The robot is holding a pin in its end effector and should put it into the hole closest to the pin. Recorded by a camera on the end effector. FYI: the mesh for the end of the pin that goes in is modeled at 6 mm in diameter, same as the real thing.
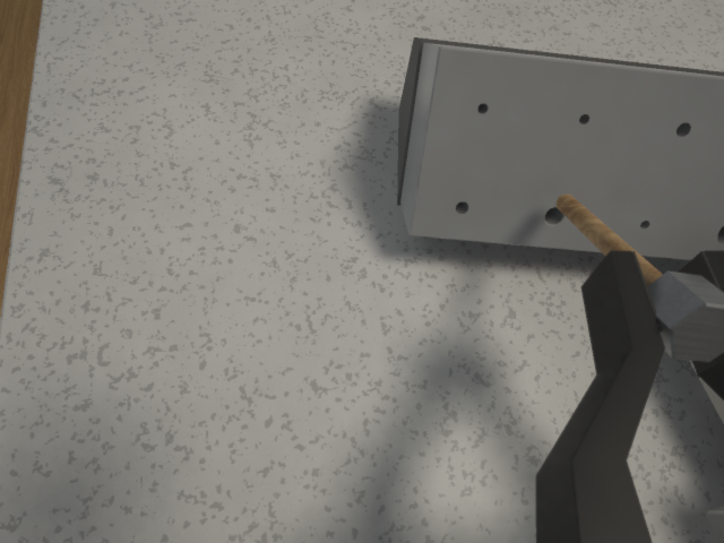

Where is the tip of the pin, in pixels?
[564, 202]
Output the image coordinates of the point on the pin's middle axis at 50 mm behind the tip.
[642, 274]
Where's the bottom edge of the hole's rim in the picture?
[552, 225]
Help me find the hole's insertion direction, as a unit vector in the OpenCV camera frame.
[-0.01, -0.46, 0.89]
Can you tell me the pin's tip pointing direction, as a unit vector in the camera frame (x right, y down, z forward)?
[0.00, -0.48, 0.88]
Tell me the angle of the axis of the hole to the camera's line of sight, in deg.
31 degrees
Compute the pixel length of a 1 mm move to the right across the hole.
2.8
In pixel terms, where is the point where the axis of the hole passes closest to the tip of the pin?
[563, 224]
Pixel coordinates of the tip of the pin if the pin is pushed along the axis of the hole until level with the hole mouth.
[555, 194]
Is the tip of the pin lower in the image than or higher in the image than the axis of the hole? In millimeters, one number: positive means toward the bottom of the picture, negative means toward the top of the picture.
-8.1
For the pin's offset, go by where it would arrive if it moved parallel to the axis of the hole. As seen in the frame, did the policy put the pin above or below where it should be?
Above
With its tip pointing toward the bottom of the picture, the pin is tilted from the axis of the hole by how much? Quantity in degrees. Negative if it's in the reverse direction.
-1
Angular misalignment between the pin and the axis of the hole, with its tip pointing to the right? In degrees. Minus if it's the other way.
1
